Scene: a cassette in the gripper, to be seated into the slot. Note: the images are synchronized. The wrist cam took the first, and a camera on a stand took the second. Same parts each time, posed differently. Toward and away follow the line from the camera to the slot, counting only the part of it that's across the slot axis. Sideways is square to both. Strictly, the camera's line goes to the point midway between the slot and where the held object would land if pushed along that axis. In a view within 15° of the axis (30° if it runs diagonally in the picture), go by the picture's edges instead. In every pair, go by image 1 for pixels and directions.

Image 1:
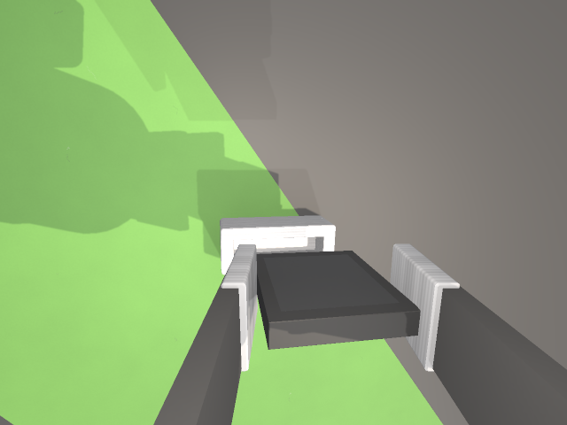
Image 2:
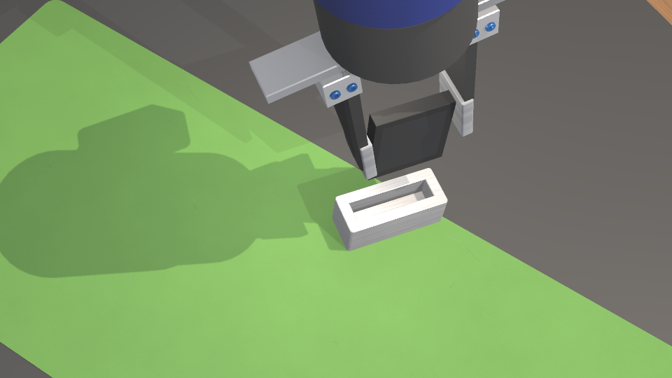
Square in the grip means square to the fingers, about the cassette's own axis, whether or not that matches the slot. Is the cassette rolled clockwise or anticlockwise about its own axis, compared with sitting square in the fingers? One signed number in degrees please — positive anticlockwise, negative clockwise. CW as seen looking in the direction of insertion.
-2
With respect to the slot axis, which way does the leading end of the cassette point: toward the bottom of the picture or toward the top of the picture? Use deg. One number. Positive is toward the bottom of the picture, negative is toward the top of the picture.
0
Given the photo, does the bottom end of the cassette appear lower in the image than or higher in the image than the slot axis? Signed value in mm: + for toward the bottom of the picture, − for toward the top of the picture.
-5
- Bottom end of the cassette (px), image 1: [303, 260]
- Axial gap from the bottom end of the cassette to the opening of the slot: 29 mm

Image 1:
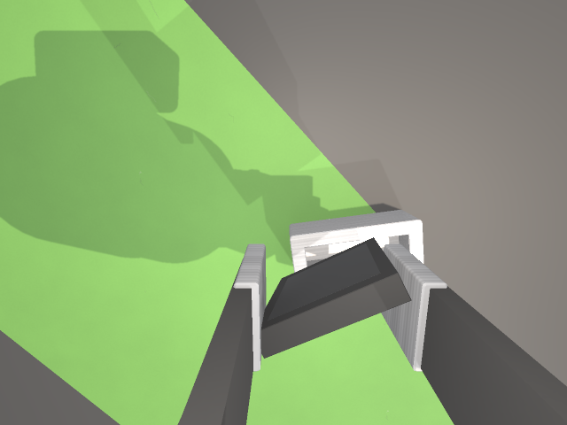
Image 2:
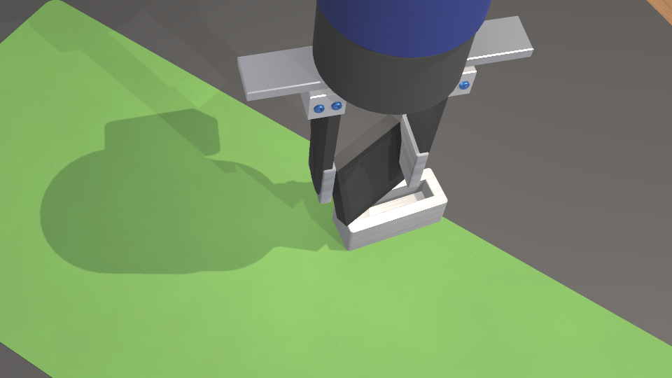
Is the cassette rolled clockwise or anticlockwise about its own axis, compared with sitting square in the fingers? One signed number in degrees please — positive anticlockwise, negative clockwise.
27
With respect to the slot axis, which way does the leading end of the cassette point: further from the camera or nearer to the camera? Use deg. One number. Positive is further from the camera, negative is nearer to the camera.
10
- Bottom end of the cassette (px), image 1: [330, 266]
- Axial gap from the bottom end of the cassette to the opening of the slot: 10 mm

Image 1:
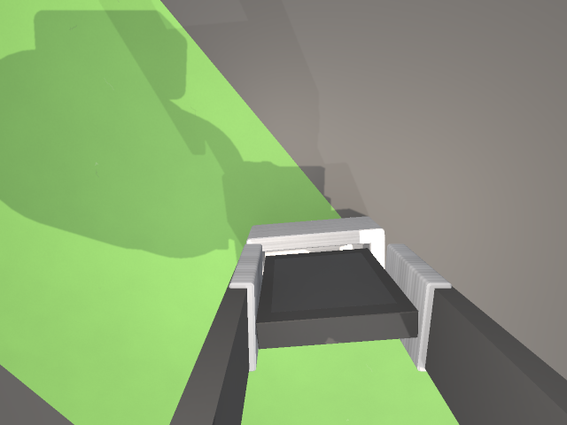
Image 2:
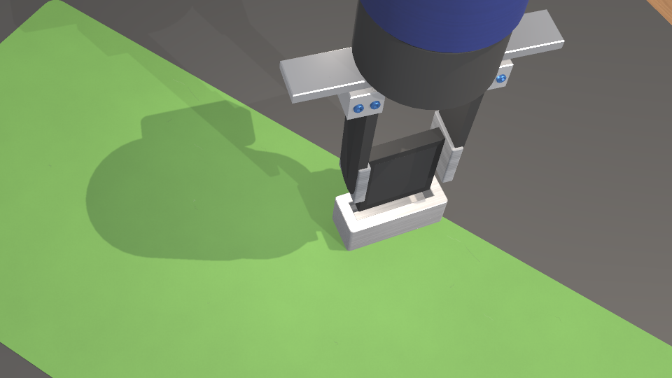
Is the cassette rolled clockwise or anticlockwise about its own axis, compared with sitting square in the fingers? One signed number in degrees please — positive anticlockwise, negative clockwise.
5
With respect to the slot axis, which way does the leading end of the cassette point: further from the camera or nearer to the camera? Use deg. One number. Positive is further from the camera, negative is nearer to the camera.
0
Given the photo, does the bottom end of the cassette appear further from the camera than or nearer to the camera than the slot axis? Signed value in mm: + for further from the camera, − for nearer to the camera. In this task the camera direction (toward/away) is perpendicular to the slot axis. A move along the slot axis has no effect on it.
-1
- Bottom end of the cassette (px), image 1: [317, 260]
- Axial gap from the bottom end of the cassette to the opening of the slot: 3 mm

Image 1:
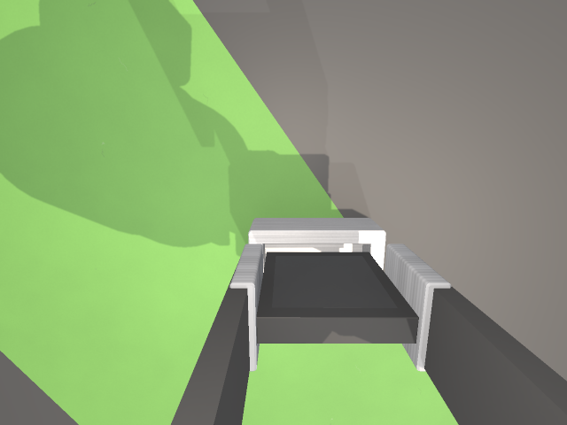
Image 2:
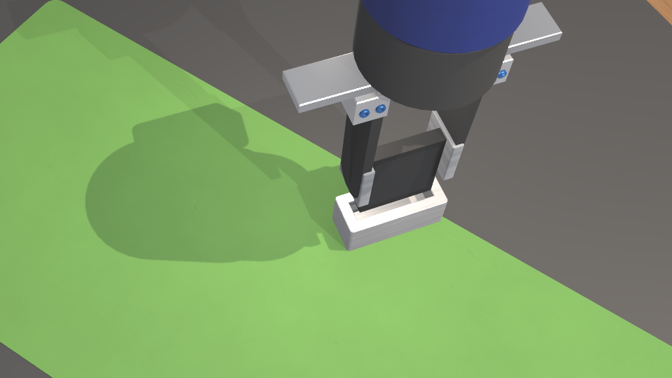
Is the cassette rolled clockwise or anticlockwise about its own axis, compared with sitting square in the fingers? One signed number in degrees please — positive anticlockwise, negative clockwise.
0
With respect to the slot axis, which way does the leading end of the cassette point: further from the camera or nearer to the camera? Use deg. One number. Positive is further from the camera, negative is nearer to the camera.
0
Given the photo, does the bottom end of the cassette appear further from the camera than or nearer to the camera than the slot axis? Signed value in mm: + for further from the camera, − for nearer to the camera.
0
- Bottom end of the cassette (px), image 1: [317, 260]
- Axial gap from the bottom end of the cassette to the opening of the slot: 4 mm

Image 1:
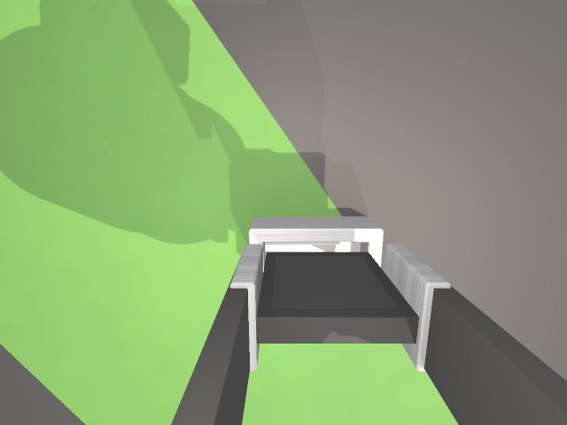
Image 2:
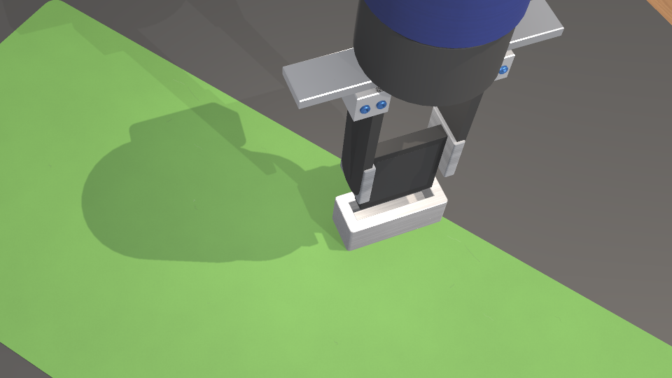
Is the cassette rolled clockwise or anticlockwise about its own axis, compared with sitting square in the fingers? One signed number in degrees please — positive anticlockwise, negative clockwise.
0
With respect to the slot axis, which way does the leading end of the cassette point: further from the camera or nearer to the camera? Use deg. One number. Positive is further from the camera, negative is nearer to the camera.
0
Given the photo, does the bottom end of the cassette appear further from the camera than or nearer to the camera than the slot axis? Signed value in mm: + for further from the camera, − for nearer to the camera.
0
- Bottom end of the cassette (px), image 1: [317, 260]
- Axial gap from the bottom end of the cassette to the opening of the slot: 7 mm
